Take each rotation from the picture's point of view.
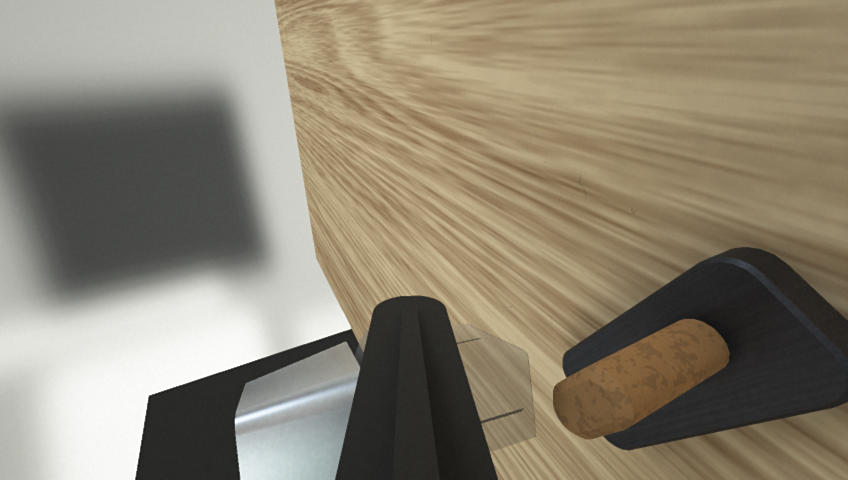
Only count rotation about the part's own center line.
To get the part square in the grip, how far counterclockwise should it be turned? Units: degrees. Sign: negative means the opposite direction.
-14
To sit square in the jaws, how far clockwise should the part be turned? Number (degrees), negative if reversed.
14
